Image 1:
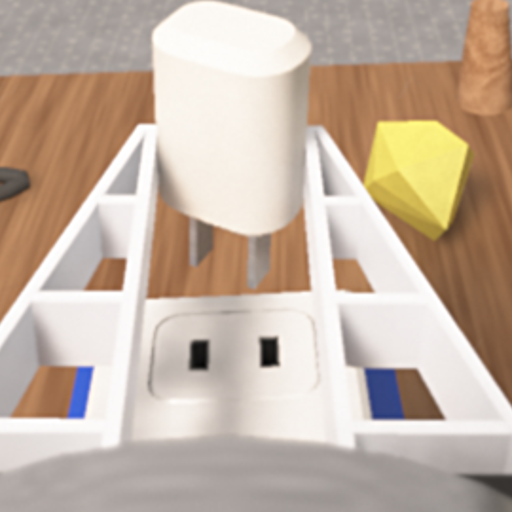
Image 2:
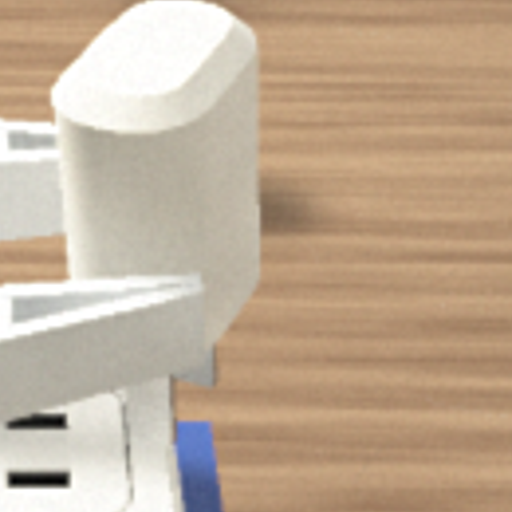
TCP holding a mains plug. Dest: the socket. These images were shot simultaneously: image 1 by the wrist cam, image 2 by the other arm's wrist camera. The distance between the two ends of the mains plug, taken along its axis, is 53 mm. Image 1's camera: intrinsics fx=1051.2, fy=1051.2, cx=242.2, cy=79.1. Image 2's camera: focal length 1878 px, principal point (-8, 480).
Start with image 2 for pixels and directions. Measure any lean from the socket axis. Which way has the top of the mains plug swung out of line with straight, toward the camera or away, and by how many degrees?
Toward the camera, 4°
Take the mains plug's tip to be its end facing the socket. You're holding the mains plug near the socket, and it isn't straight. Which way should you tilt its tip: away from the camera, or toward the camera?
toward
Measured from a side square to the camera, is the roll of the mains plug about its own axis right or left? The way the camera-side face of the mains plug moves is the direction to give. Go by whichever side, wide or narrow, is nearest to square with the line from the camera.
left
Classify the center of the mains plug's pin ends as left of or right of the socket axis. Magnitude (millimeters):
right, 17.7 mm
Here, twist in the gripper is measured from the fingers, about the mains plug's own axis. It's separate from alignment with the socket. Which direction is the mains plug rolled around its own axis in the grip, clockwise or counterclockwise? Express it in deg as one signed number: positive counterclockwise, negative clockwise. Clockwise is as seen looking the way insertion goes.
-29
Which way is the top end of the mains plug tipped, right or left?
It's tipped left.
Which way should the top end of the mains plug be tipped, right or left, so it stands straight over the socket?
It should be tipped right.
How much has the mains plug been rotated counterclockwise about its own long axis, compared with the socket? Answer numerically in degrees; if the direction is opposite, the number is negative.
-29
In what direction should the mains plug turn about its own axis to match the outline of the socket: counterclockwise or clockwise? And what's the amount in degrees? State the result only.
counterclockwise, 29°
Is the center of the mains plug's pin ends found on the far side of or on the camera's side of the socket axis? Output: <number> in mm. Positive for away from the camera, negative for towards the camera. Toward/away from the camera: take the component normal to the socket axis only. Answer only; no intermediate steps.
+1.7
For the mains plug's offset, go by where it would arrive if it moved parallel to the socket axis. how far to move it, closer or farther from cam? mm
closer, 1.7 mm
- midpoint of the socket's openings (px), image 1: (234, 353)
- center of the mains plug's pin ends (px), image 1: (229, 268)
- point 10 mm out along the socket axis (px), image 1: (231, 308)
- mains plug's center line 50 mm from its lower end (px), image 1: (231, 42)
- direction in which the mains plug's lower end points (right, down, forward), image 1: [-0.01, 0.86, 0.51]
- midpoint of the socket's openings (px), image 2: (37, 449)
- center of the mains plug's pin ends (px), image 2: (173, 410)
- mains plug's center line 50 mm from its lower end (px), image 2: (156, 70)
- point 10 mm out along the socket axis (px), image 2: (37, 387)
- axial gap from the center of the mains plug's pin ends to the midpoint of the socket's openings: 5.7 mm
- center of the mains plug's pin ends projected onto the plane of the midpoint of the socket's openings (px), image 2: (171, 445)
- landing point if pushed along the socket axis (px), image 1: (231, 292)
